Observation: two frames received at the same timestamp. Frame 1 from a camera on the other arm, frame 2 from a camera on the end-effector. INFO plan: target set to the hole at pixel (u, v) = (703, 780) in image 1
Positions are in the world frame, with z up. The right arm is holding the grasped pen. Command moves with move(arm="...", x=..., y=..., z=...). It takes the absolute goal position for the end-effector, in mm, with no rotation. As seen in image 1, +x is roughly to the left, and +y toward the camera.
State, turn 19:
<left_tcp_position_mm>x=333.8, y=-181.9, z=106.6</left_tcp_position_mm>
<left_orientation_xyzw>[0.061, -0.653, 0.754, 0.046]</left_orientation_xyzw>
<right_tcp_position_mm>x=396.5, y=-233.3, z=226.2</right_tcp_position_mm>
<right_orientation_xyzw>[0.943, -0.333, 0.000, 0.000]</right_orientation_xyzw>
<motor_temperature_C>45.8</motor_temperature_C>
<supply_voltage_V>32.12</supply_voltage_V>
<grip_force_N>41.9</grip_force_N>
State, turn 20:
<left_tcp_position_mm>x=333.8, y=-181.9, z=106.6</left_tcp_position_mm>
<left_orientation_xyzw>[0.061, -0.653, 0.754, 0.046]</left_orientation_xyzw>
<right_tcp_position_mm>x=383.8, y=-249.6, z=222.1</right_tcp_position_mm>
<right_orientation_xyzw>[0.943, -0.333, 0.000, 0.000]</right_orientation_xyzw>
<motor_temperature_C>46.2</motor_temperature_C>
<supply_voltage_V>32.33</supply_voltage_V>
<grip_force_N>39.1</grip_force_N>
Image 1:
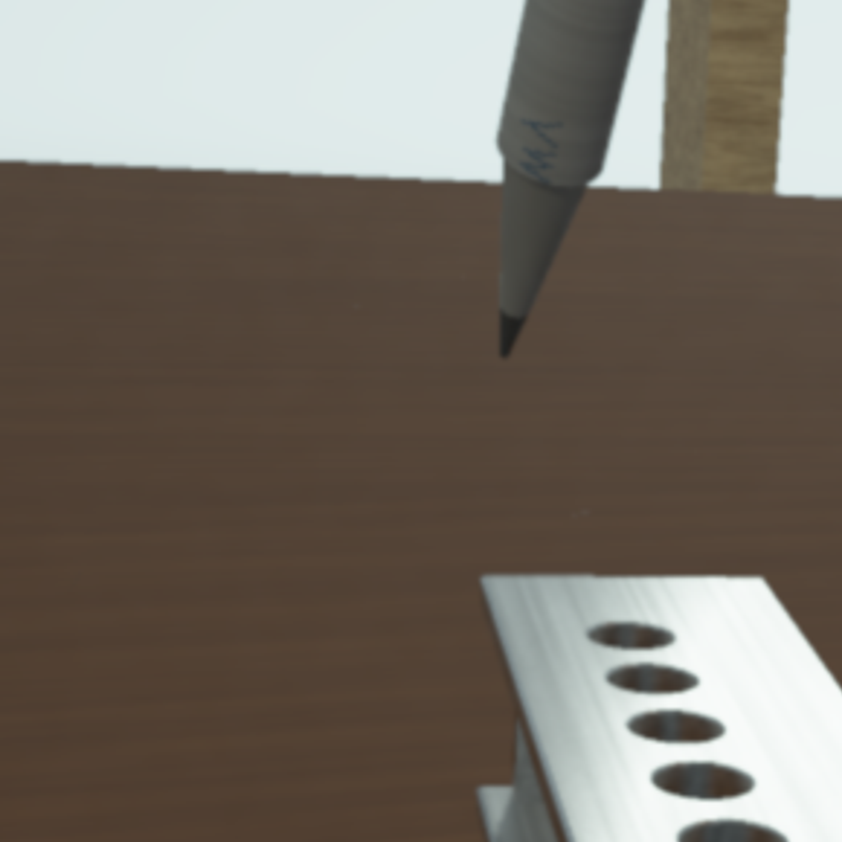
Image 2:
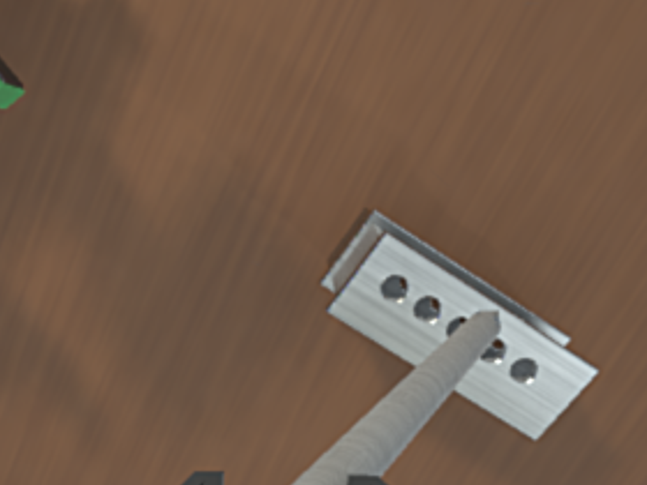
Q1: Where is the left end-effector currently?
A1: x=333.8, y=-181.9, z=106.6
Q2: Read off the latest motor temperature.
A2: 46.2 C
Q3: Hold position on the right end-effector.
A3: move(arm="right", x=383.8, y=-249.6, z=222.1)
